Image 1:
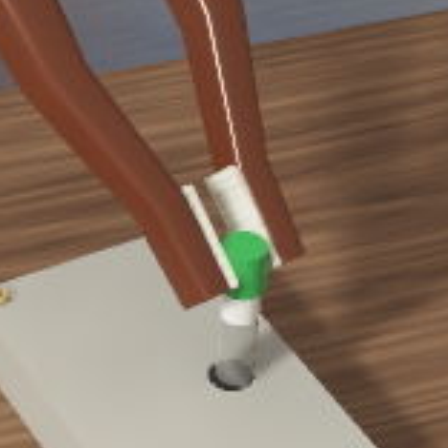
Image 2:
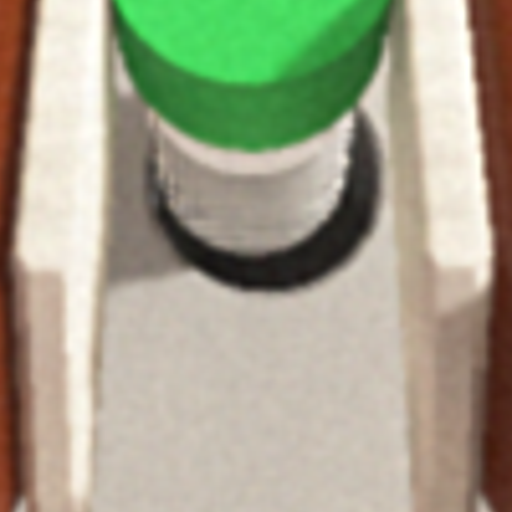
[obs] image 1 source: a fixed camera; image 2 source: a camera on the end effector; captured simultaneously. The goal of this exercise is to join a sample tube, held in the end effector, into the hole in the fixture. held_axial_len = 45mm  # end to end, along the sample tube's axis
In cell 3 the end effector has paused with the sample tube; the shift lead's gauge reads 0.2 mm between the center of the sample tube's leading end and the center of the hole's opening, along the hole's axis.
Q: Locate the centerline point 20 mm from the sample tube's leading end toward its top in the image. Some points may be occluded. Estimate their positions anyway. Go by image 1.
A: (239, 318)
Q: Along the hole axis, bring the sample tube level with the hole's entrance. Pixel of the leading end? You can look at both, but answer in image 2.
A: (252, 163)
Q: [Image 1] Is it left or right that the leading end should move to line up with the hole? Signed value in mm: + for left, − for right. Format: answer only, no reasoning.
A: 1
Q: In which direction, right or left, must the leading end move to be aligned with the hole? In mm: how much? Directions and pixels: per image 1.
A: left, 1 mm
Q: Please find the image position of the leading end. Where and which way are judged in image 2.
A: (252, 163)
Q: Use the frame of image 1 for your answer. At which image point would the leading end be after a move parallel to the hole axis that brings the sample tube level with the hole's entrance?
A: (234, 375)
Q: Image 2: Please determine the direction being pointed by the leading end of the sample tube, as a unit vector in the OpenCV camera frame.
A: [-0.02, 0.31, 0.95]
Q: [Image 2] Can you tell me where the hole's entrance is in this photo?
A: (264, 177)
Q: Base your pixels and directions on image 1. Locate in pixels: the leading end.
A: (234, 374)
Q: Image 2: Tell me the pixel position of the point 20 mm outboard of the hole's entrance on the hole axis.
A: (266, 91)
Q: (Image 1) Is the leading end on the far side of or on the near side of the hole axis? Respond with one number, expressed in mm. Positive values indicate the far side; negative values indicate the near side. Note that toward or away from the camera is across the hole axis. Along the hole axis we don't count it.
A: 0
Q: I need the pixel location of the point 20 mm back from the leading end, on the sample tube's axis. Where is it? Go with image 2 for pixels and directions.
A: (252, 78)
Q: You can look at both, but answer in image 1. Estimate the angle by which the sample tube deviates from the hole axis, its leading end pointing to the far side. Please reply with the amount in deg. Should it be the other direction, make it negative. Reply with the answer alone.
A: 0
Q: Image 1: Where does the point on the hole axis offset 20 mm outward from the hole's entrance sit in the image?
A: (235, 319)
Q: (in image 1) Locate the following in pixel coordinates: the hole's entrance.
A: (231, 374)
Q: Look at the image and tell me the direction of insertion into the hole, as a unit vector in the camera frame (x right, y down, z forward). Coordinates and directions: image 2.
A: [-0.02, 0.32, 0.95]
